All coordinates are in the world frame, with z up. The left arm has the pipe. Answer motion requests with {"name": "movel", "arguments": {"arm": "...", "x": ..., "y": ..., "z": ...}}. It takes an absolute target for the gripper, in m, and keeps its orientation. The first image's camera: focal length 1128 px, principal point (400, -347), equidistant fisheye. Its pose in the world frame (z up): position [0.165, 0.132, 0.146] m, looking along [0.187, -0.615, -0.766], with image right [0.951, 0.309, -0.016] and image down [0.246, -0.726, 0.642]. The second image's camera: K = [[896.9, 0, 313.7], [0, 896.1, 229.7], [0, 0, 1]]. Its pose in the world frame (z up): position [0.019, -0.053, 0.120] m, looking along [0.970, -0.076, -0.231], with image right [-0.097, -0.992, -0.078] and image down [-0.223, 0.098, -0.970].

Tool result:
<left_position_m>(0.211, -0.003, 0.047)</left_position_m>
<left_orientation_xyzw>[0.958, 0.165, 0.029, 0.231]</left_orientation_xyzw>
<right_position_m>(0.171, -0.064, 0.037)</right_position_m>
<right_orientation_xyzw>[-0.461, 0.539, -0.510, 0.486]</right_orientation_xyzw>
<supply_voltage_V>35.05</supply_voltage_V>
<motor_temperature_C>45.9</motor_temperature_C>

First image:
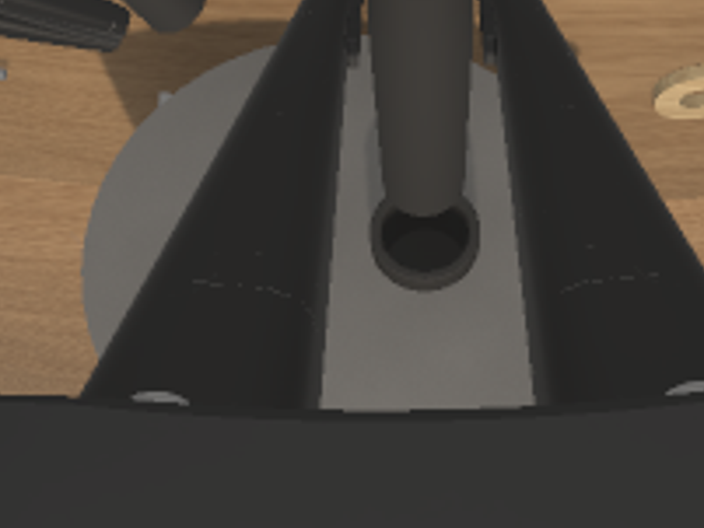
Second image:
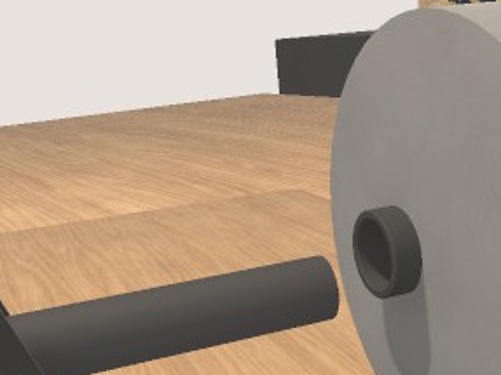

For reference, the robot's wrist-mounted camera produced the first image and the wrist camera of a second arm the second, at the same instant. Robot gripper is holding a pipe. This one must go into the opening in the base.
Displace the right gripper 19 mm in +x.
{"name": "movel", "arguments": {"arm": "right", "x": 0.190, "y": -0.064, "z": 0.037}}

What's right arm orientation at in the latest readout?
[-0.461, 0.539, -0.510, 0.486]
